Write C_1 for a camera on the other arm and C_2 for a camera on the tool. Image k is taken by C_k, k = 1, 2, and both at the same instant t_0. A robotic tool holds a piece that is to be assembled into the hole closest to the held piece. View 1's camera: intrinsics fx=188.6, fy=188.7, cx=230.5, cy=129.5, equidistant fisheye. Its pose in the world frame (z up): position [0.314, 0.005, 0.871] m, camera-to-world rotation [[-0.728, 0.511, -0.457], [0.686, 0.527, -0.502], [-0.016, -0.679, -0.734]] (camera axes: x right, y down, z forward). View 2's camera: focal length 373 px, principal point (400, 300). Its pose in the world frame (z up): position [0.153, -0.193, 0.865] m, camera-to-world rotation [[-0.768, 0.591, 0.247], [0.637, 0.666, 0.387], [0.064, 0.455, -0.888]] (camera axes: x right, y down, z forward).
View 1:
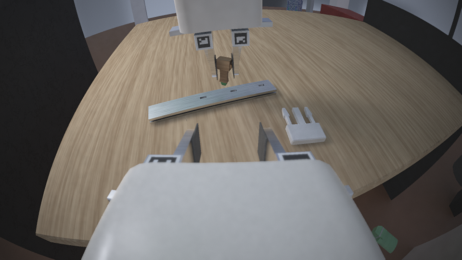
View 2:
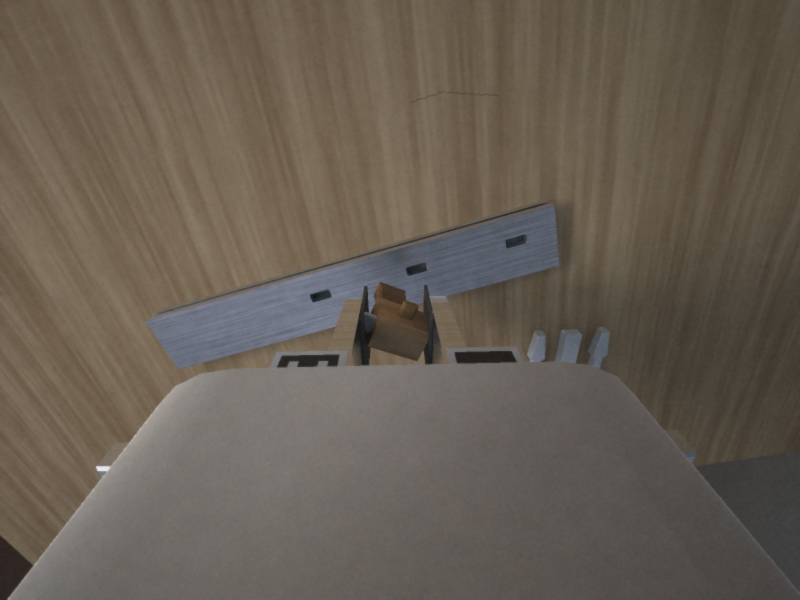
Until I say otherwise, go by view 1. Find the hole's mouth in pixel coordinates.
(233, 90)
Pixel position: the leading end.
(223, 85)
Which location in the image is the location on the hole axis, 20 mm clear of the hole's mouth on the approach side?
(233, 77)
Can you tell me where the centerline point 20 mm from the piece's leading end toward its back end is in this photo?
(224, 70)
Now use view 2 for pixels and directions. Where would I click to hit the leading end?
(388, 287)
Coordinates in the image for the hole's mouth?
(416, 269)
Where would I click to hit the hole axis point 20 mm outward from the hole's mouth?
(422, 291)
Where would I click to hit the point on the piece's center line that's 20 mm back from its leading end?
(393, 313)
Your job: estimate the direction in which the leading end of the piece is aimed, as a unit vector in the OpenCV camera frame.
[-0.12, -0.44, 0.89]
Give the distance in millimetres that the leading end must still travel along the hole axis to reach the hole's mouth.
11.1 mm
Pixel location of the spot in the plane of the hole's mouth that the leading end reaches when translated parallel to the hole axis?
(387, 275)
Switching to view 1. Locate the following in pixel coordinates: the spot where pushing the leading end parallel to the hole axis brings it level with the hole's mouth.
(224, 92)
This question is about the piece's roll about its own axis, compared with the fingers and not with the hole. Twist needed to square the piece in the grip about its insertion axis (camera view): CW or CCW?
CCW
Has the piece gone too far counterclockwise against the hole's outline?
No
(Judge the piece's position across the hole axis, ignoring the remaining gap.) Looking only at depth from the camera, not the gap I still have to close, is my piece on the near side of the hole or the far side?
It's on the near side.
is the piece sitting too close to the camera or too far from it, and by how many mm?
too close to the camera, 2.8 mm
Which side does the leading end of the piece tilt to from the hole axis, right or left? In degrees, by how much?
3° left
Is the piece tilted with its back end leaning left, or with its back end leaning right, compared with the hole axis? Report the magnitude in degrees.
3° right
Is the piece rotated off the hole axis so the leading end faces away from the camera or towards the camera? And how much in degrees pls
1° towards
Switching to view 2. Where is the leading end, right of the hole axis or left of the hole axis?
Left
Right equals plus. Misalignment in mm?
-12.0 mm
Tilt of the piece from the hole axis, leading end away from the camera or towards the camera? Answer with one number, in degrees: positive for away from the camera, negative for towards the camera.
0
